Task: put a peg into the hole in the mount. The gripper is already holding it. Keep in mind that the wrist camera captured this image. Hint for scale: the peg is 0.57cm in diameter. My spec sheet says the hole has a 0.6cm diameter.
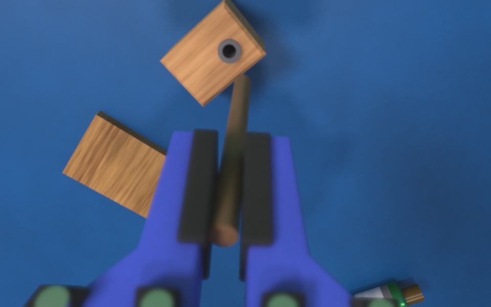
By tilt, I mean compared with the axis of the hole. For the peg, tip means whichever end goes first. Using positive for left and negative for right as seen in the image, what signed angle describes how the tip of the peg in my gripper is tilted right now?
-2°
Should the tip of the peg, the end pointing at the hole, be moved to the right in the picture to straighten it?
No
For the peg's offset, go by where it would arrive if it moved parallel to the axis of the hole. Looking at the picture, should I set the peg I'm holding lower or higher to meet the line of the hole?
higher
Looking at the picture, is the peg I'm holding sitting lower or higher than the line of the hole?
lower
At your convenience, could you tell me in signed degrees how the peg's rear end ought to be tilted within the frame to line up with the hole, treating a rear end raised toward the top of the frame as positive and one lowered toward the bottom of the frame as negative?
+7°
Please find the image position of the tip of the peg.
(242, 82)
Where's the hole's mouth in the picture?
(229, 51)
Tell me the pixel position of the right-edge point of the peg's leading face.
(251, 82)
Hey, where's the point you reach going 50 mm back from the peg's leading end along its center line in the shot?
(232, 165)
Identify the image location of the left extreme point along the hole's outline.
(222, 51)
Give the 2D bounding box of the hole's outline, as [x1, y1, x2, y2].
[222, 44, 236, 58]
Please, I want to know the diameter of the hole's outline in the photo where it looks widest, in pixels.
14 px
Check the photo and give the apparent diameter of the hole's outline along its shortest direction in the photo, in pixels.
13 px
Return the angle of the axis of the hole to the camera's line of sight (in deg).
12°
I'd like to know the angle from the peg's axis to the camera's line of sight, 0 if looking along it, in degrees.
23°
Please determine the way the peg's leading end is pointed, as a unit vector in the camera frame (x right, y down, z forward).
[0.04, -0.55, 0.84]
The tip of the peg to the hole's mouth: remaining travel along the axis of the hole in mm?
Unclear from nearly end-on: roughly 33 to 52 mm. A look from the side would settle it.
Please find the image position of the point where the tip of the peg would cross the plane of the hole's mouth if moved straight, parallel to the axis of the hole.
(243, 55)
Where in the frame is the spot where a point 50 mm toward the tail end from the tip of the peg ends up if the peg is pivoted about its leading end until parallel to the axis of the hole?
(240, 143)
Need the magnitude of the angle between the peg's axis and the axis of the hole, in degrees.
7°
